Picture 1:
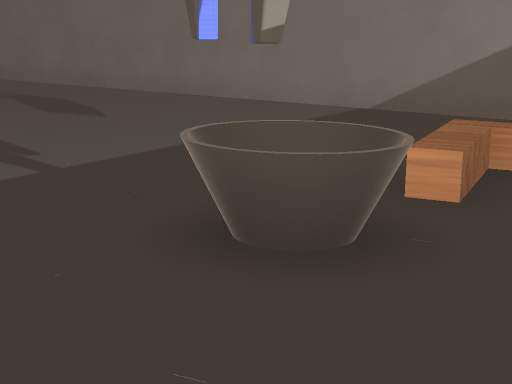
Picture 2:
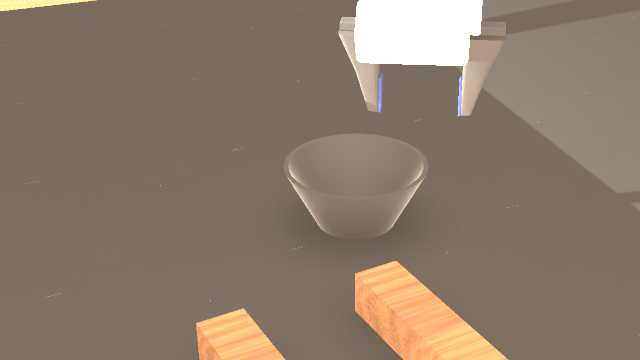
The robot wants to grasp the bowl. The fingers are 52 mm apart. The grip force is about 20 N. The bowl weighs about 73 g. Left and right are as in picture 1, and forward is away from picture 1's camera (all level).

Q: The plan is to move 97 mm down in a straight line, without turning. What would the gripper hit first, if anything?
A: The bowl
